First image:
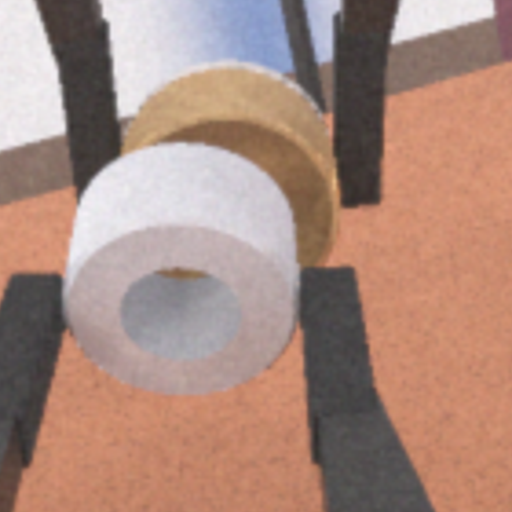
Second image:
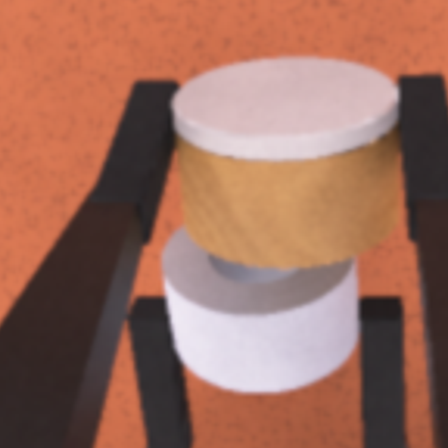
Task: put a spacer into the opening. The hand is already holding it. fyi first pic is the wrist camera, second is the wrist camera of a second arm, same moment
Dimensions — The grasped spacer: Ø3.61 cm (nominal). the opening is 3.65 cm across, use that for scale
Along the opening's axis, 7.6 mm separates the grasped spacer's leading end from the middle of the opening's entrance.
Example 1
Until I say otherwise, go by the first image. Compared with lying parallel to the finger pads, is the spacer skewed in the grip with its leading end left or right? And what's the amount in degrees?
left, 1°
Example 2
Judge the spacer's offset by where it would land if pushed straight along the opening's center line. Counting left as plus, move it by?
-6.7 mm
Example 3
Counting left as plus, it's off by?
6.7 mm
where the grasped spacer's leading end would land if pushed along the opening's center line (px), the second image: (255, 217)
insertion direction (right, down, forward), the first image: [-0.02, -0.36, 0.93]
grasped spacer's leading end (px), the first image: (184, 236)
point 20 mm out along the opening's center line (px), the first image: (224, 280)
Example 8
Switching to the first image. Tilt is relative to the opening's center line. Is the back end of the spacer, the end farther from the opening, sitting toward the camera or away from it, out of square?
Away from it
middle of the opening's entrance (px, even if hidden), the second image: (292, 214)
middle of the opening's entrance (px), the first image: (226, 218)
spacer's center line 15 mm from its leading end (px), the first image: (181, 294)
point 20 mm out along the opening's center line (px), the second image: (297, 305)
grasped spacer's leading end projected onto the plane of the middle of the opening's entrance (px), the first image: (186, 214)
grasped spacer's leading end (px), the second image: (258, 253)
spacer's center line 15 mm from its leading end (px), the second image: (264, 313)
